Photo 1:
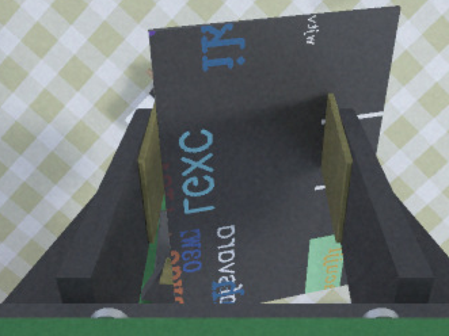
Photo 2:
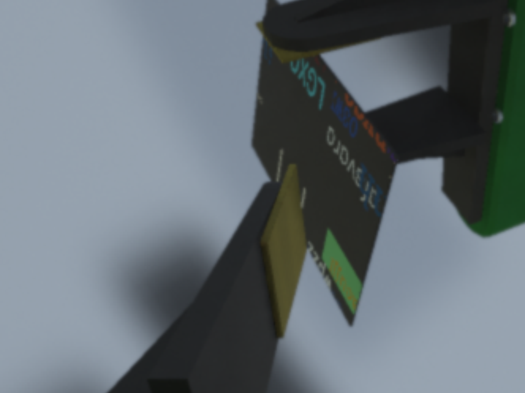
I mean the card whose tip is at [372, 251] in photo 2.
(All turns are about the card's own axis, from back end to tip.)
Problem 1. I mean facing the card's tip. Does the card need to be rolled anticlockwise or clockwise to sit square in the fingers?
Anticlockwise
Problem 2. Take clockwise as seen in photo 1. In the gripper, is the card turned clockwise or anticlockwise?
Anticlockwise
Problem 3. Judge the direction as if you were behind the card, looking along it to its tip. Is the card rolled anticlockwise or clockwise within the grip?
Anticlockwise
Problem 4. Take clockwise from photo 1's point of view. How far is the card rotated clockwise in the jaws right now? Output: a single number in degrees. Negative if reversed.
-15
